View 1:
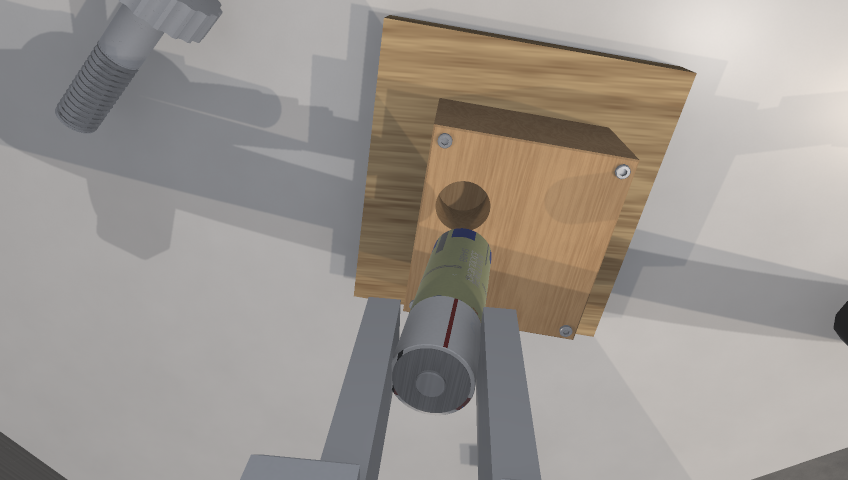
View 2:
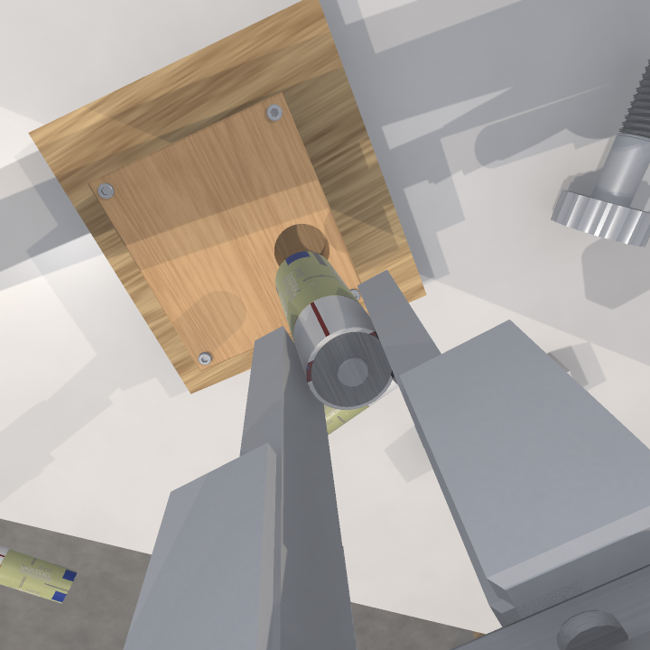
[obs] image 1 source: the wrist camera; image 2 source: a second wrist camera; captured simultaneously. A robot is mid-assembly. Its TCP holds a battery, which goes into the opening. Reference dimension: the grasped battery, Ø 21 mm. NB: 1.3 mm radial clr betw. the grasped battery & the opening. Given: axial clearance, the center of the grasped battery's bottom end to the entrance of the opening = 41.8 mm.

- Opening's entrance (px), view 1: (462, 206)
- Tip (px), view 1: (462, 254)
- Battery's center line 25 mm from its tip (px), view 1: (453, 288)
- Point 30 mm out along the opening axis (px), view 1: (462, 238)
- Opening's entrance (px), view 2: (302, 251)
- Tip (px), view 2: (305, 280)
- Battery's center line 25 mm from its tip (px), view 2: (317, 304)
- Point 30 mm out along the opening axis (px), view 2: (304, 272)
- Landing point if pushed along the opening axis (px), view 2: (301, 250)
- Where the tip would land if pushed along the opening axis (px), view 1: (462, 208)

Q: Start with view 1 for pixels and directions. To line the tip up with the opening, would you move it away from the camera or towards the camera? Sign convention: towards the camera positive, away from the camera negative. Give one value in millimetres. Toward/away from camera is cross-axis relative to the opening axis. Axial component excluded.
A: 0.6

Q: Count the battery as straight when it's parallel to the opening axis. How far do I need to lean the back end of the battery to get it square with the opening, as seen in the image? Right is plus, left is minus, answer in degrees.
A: 6°

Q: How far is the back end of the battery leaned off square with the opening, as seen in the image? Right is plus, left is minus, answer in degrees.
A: -6°

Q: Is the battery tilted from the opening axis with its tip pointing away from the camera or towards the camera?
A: Away

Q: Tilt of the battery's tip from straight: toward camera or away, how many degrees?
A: Away, 3°
